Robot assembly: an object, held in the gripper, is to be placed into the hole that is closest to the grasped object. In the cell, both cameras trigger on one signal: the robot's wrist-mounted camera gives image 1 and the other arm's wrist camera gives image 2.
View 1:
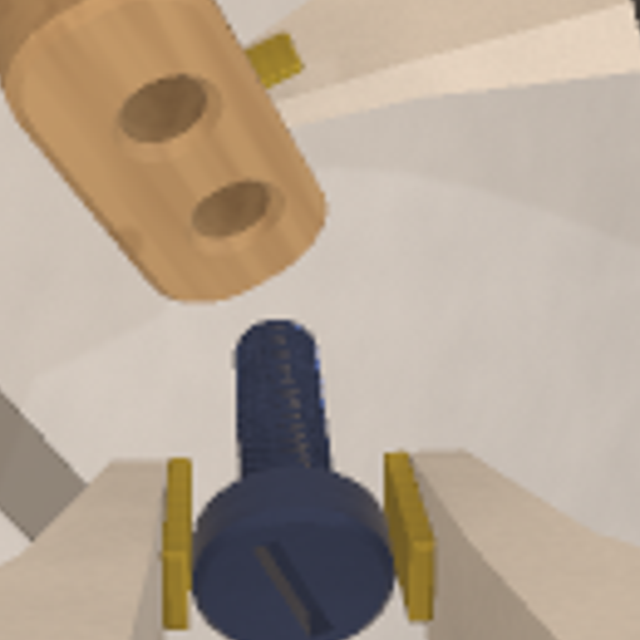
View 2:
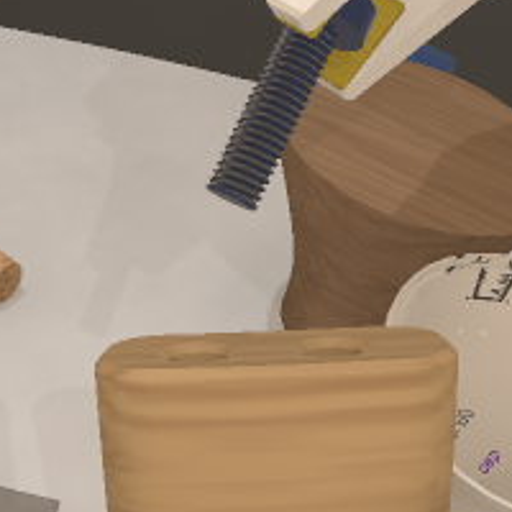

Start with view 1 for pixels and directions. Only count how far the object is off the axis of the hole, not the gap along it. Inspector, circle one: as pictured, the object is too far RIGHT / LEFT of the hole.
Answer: Left
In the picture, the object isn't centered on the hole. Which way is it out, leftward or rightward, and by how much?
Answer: Leftward, 2 mm
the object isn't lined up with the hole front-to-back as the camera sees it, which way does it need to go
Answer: back, away from the camera
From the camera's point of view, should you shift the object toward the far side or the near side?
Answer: The far side
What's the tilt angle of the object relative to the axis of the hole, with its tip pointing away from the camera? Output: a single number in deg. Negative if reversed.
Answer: +27
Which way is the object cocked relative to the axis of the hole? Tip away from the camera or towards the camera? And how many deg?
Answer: Away, 27°
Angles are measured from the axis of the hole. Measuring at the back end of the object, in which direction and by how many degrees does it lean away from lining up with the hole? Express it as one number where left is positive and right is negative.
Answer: +11°
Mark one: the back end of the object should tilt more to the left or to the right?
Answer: right
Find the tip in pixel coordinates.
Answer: (276, 352)
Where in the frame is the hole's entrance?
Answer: (235, 218)
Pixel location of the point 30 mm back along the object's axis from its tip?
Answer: (291, 559)
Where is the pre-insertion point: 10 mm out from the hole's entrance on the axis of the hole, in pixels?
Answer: (269, 287)
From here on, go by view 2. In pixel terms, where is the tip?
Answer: (230, 199)
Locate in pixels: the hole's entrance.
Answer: (196, 351)
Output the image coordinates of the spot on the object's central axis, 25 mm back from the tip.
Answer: (306, 41)
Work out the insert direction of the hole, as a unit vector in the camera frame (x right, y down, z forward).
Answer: [0.04, 0.99, 0.12]
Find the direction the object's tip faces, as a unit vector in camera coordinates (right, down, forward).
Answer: [-0.43, 0.90, -0.01]
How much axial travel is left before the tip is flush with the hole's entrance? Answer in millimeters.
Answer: 21 mm
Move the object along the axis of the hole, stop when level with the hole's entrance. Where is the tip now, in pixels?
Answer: (235, 347)
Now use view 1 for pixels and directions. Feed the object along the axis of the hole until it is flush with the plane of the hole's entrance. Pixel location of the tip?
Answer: (203, 199)
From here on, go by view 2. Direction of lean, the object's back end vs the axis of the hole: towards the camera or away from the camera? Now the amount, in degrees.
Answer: Away, 8°
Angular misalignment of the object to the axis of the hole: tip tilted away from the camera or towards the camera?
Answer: Towards
